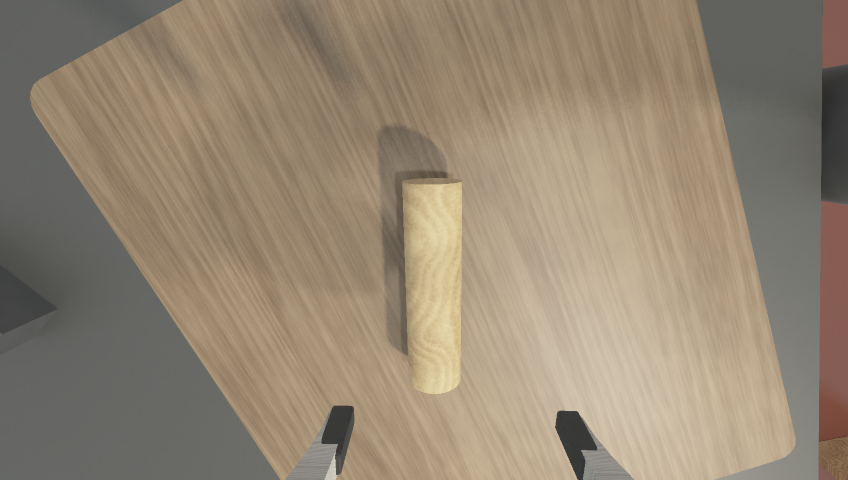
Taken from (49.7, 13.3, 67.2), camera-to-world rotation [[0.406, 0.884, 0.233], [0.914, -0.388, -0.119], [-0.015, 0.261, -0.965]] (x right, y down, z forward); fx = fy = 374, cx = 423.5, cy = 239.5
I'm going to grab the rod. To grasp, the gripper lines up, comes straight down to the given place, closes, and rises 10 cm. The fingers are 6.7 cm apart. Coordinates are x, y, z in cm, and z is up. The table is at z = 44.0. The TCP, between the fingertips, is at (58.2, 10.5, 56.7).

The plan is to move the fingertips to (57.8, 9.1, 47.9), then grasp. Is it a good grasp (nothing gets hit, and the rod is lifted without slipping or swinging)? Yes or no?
No
